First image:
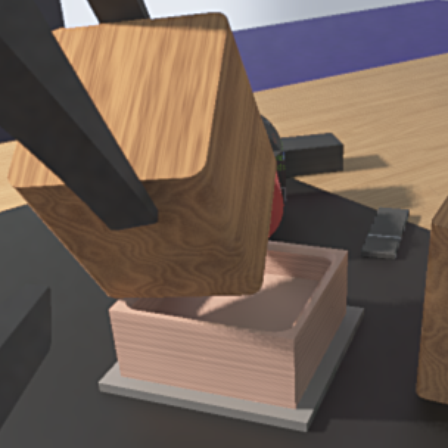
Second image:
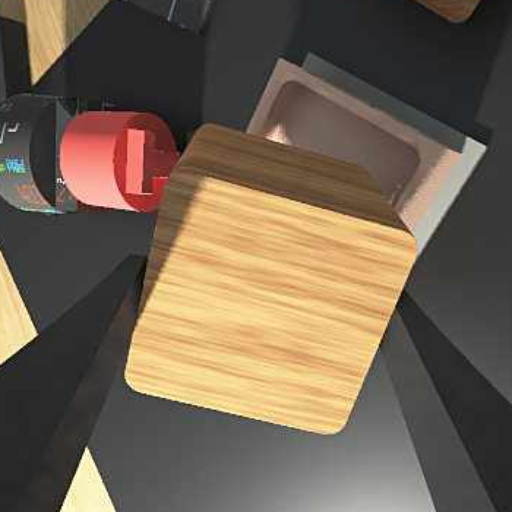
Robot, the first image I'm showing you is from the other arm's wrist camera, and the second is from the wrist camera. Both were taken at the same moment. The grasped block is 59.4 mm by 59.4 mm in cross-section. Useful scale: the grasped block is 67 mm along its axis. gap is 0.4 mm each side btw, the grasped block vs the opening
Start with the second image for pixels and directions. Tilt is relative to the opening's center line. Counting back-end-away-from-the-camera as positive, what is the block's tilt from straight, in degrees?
-29.7 degrees
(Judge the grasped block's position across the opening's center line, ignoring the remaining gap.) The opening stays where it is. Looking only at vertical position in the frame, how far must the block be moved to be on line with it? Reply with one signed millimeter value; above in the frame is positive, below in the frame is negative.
+13.8 mm
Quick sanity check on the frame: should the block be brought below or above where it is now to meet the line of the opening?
Above
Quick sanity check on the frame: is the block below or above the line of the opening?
Below
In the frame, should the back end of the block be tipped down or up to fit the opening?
up
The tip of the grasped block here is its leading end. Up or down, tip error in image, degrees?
Up 16.5°
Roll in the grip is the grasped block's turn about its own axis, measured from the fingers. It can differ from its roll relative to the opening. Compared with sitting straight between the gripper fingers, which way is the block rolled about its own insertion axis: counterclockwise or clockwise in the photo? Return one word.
clockwise
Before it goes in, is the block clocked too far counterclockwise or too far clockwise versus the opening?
counterclockwise
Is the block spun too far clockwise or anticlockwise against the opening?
anticlockwise
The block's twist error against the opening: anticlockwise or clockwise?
The twist error is anticlockwise.
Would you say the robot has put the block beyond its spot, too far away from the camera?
Yes
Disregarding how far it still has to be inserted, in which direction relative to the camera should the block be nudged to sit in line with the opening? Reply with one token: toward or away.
toward
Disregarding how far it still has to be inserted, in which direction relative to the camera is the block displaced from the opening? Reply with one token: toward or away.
away
